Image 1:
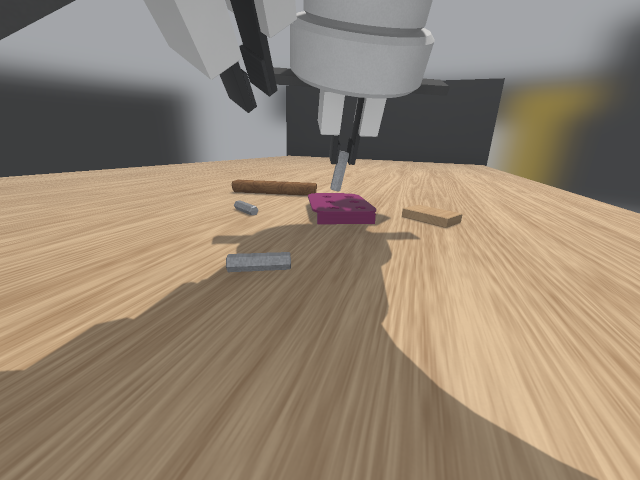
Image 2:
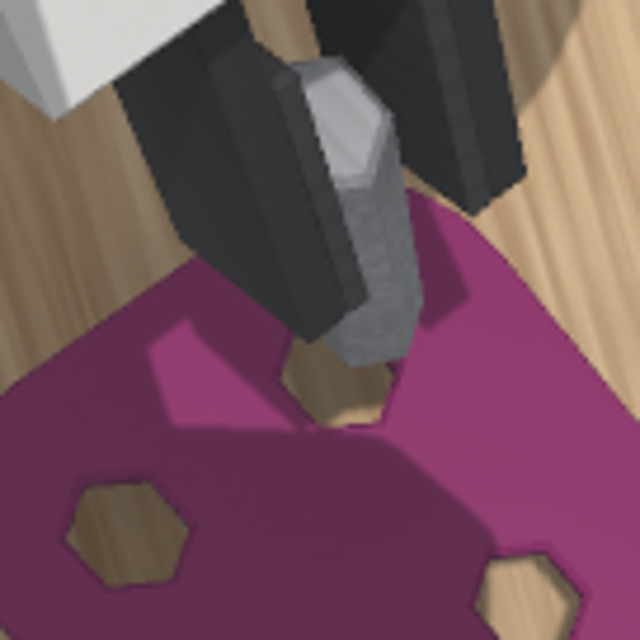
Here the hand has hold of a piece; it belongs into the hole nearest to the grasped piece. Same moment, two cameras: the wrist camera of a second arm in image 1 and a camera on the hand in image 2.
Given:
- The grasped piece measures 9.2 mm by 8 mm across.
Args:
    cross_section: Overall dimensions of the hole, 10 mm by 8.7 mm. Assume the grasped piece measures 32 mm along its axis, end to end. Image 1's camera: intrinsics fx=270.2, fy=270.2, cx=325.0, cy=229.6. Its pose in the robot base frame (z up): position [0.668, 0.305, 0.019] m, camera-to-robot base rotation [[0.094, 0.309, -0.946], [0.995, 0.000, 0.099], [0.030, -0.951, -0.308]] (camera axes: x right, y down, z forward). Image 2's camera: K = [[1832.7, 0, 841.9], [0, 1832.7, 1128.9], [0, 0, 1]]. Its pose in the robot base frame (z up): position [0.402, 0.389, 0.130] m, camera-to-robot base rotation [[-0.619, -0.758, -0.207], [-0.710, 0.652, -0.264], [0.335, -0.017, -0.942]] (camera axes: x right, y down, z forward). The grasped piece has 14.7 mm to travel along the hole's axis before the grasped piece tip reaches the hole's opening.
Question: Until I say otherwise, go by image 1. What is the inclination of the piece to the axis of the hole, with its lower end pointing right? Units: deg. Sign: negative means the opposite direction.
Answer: -11
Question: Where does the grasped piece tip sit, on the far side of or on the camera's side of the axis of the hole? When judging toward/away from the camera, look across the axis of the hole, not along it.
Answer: far side
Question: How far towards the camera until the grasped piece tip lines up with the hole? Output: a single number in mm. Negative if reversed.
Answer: 1.7
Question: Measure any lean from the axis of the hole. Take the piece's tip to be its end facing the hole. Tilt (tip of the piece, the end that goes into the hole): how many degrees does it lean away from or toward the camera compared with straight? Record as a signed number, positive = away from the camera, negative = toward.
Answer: 2°
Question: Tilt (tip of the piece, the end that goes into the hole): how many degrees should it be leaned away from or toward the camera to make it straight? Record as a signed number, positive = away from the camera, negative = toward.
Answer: -2°
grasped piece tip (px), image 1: (335, 190)
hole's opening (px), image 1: (334, 207)
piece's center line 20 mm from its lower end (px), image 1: (340, 166)
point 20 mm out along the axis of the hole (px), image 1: (335, 183)
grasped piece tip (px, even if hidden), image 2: (366, 314)
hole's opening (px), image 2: (338, 371)
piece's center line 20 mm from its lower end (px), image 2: (338, 203)
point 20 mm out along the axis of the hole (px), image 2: (358, 265)
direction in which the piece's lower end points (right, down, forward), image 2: [-0.16, -0.06, 0.98]
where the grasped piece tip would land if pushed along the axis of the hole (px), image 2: (350, 388)
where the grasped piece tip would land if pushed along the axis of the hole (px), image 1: (334, 207)
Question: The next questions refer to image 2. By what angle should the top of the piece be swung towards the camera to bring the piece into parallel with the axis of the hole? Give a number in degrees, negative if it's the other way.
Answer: -6
